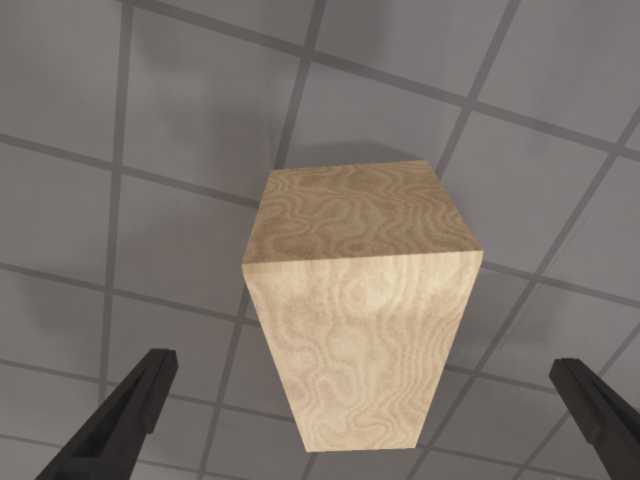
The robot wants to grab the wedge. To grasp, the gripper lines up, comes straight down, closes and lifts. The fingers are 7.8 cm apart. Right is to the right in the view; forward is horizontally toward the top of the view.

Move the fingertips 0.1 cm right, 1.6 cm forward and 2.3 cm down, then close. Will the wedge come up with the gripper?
Yes.
